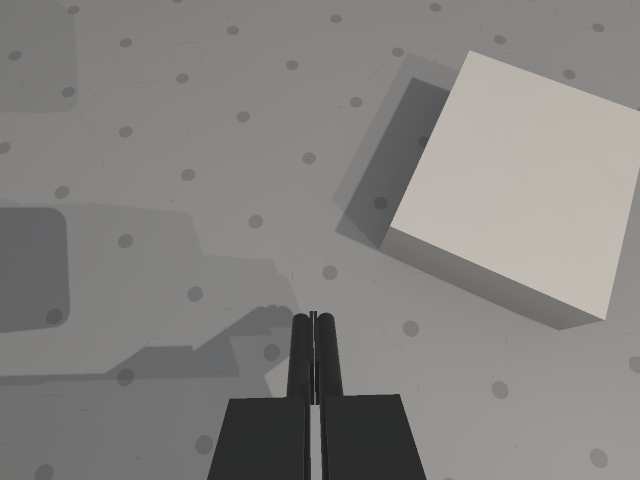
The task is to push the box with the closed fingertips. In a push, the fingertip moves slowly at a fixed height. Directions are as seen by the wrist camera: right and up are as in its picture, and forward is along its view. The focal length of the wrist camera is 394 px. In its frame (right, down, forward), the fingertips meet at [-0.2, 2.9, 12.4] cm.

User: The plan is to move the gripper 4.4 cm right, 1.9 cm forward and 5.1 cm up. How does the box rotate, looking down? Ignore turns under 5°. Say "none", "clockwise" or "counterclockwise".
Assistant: clockwise

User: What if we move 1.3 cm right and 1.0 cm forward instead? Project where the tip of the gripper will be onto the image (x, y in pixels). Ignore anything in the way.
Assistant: [352, 324]

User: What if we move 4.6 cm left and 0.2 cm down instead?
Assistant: [167, 337]

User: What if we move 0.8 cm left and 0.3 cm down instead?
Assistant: [289, 342]

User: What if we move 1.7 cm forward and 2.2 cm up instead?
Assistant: [314, 259]

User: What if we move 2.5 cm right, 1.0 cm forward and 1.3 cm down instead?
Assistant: [386, 362]

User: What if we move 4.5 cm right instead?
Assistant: [455, 331]
